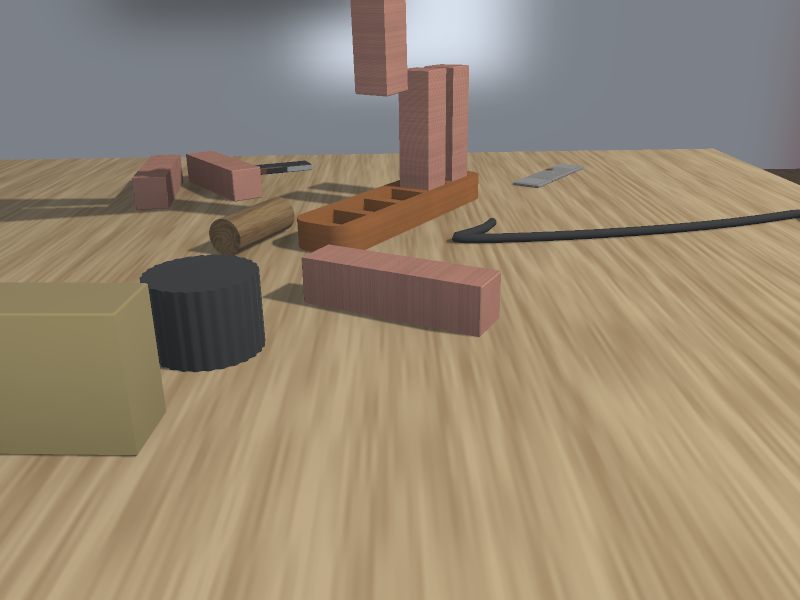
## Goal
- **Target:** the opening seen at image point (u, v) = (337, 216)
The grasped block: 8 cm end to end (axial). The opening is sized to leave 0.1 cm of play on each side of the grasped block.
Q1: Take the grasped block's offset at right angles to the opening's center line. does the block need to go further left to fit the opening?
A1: yes
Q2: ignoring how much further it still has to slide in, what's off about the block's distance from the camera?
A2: it's too far
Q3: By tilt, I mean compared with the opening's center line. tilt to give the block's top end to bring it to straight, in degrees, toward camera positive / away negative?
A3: -3°
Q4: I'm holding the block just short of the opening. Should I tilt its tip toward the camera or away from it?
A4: Toward the camera.
